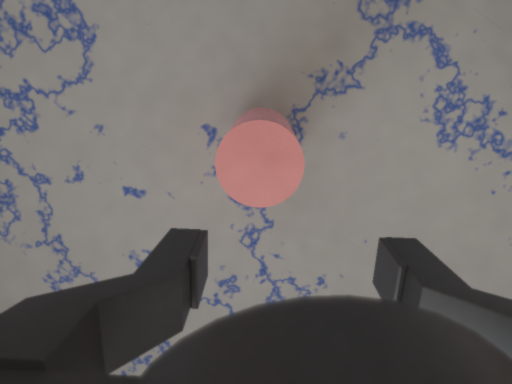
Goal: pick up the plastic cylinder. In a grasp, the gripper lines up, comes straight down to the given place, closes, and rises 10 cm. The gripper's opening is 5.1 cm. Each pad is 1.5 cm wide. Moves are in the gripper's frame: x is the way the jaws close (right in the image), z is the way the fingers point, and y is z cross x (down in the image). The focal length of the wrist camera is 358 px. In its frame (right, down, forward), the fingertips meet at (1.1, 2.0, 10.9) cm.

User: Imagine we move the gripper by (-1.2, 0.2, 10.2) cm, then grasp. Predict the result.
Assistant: It's held firmly, and lifts cleanly.
